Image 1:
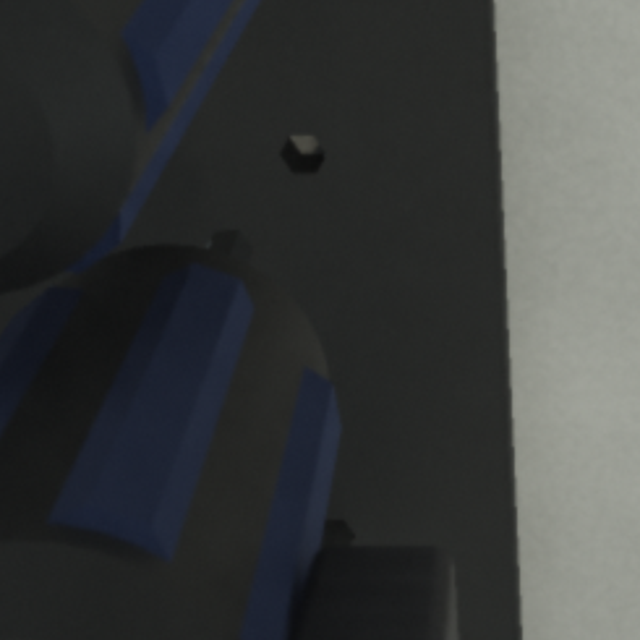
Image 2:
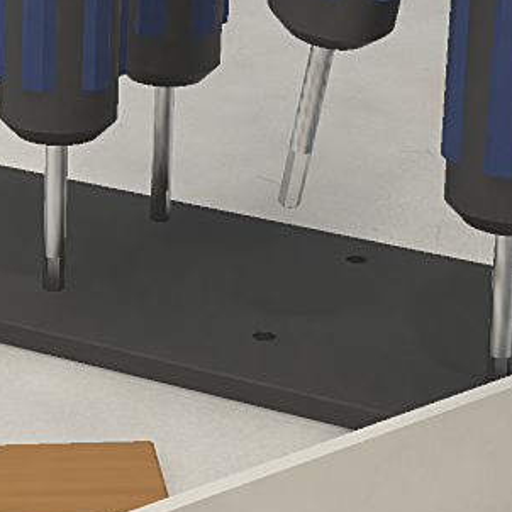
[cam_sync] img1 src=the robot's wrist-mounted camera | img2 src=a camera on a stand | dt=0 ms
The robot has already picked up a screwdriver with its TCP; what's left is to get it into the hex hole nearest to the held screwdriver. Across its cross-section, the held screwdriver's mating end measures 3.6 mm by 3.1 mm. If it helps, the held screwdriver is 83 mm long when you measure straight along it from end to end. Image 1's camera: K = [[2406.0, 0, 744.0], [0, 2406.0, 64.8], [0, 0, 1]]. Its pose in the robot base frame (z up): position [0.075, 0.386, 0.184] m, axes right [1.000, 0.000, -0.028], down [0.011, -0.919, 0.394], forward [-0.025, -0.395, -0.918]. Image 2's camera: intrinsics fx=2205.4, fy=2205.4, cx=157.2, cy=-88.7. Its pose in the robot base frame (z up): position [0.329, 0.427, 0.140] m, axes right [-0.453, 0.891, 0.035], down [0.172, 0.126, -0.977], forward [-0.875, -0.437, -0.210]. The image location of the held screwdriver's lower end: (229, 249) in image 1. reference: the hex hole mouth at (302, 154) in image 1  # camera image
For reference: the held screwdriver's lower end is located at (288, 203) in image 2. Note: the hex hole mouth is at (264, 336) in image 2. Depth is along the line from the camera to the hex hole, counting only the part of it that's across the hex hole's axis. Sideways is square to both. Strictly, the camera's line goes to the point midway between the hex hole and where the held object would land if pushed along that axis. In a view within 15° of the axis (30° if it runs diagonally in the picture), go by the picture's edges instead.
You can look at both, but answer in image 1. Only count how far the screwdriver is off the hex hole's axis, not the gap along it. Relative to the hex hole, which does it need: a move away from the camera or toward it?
away
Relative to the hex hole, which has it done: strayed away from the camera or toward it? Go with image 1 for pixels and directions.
toward
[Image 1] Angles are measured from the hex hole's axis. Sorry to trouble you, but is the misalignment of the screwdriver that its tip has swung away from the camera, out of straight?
Yes
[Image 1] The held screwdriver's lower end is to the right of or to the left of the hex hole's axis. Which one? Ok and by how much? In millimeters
2.0 mm left
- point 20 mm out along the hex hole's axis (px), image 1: (250, 268)
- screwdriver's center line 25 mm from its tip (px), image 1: (187, 353)
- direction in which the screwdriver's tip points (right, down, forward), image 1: [-0.10, -0.19, 0.98]
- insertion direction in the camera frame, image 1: [0.03, -0.39, 0.92]
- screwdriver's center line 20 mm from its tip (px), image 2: (313, 90)
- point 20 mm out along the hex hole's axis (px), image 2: (270, 213)
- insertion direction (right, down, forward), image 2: [-0.03, 0.98, 0.21]
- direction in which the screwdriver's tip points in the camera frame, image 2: [-0.16, 0.90, 0.41]
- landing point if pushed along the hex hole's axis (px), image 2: (282, 337)
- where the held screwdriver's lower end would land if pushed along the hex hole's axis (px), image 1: (288, 127)
